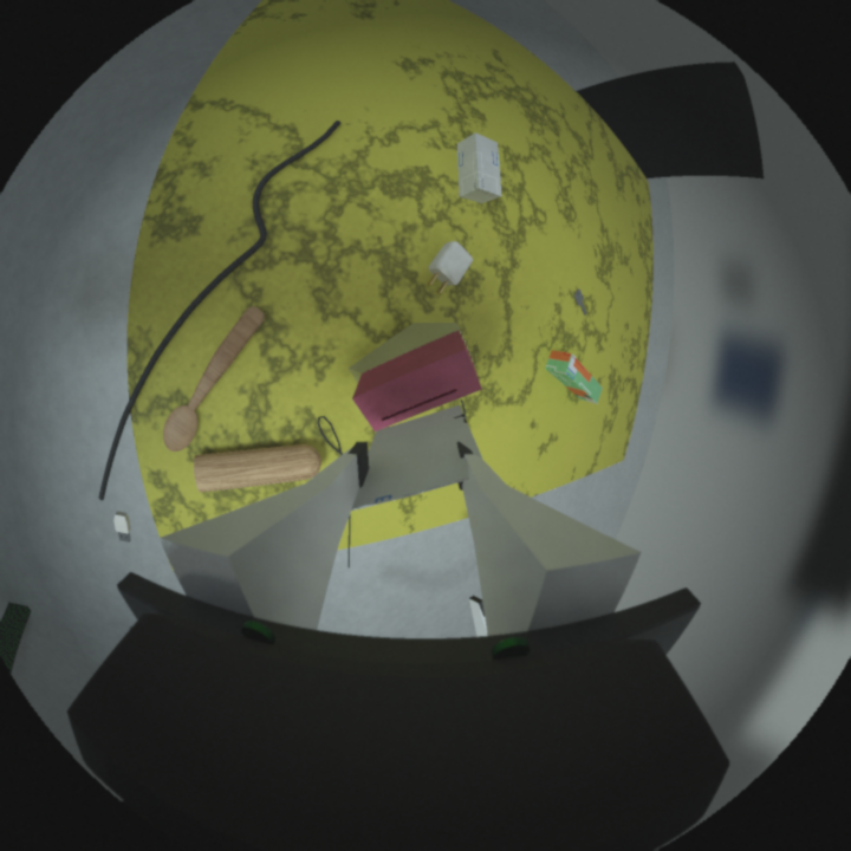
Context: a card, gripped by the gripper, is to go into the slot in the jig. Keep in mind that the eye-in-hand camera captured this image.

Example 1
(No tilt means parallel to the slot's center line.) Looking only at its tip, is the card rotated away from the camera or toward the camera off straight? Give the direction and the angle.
Away from the camera, 17°
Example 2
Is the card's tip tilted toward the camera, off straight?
No.
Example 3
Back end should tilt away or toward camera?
away
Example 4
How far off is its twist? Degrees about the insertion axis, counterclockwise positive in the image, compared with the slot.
-7
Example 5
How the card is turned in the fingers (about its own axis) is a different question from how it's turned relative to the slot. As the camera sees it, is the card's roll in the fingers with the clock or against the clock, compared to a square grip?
against the clock
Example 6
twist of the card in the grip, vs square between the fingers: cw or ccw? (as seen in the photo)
ccw
